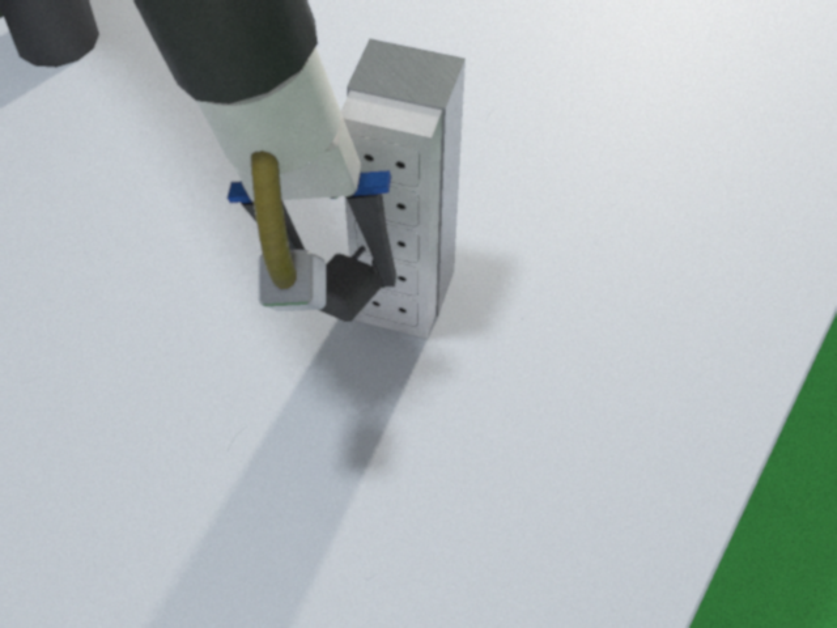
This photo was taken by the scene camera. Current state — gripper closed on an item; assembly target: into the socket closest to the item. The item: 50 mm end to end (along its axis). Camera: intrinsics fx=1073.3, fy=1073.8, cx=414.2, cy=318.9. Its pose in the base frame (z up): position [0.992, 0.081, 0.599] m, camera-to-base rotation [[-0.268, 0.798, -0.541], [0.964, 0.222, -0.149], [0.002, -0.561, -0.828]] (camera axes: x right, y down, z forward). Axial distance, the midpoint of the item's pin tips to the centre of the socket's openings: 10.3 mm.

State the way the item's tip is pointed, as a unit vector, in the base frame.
[-0.94, 0.33, -0.03]
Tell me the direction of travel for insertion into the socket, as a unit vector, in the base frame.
[-1.00, 0.02, 0.00]
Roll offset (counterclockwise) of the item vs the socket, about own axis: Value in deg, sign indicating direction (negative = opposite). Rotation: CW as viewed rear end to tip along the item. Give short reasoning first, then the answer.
Across its tip, its midline runs from (361, 246) to (390, 257)
Matched to the socket, that would run from (360, 243) to (391, 260)
So it's rolled about 13° counterclockwise
Answer: 13
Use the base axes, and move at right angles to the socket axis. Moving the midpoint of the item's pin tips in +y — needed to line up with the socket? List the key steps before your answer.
Move right ≈ 3.9 mm, along [0.02, 0.97, -0.25]
Move away from the camera ≈ -1.2 mm, along [-0.01, -0.25, -0.97]
y: 3.9 × 0.97 + -1.2 × -0.25 = 4.1 mm
Answer: yes
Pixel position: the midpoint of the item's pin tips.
(375, 251)
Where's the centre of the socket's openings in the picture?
(387, 240)
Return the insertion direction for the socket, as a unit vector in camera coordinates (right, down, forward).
[0.29, -0.79, 0.54]
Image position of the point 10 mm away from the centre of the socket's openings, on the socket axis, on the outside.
(382, 252)
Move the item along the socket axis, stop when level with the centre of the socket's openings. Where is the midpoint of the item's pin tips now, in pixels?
(380, 239)
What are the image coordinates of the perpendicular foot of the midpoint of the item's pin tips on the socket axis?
(382, 253)
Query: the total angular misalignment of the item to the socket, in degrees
18°
